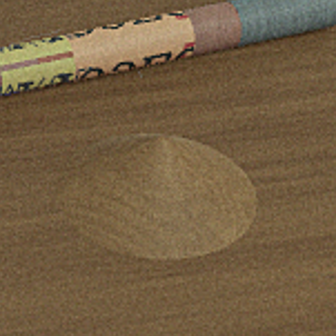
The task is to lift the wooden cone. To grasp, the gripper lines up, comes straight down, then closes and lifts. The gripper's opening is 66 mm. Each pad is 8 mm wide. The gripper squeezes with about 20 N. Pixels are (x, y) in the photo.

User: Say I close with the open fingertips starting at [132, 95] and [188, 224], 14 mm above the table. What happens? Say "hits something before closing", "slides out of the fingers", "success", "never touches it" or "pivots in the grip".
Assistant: slides out of the fingers
